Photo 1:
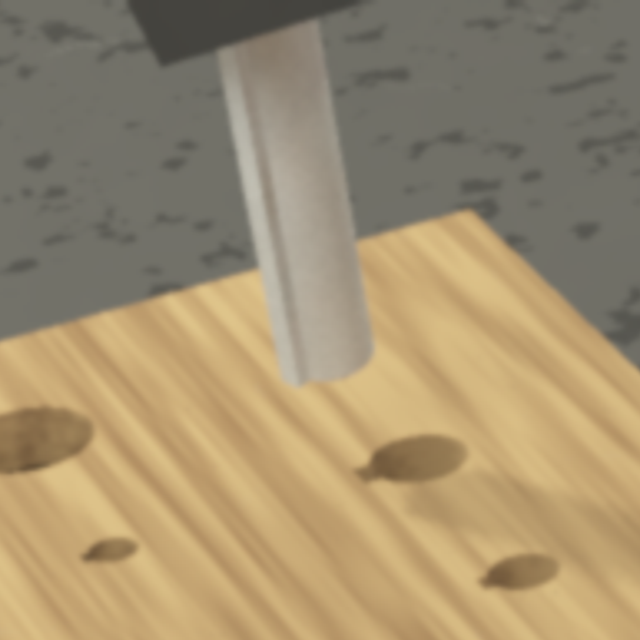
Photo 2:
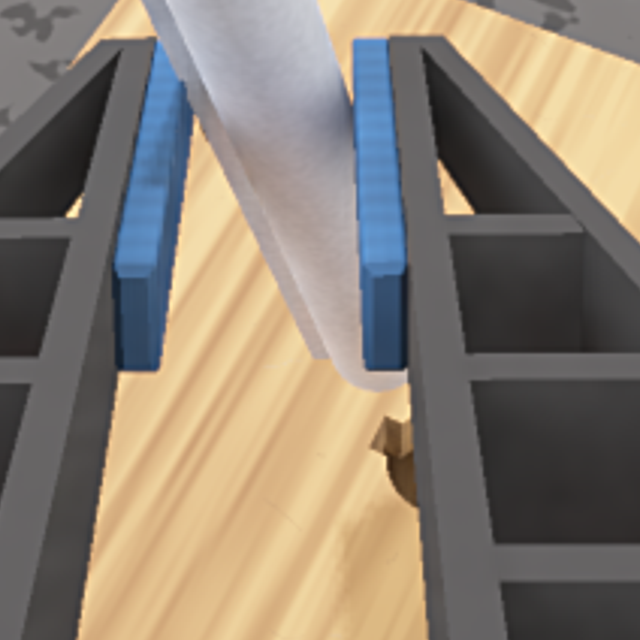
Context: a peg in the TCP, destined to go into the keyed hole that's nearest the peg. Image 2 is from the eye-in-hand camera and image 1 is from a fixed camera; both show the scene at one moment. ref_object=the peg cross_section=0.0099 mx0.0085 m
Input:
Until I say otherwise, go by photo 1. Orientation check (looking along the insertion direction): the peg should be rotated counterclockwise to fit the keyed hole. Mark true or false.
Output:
False
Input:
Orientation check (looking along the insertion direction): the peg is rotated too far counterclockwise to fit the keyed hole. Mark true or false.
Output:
True
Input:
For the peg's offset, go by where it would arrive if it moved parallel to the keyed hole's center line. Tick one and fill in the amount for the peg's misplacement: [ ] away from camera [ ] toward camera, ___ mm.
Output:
Toward camera, 0.9 mm
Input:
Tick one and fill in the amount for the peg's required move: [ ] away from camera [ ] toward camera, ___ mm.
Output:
Away from camera, 0.9 mm
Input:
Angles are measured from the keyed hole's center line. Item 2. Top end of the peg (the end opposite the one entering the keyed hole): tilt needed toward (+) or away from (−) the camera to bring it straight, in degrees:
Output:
-13°
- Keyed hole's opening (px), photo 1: (418, 458)
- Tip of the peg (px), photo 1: (330, 353)
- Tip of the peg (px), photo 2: (379, 342)
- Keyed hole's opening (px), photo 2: (442, 461)
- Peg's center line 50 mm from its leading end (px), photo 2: (262, 48)
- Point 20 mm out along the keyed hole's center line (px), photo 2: (450, 337)
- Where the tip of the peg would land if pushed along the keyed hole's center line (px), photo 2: (378, 419)
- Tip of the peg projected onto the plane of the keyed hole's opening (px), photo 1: (350, 473)
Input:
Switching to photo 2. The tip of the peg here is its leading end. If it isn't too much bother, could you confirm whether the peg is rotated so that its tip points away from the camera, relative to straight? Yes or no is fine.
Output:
Yes
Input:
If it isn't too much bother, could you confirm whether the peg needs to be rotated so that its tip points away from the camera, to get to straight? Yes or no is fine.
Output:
No
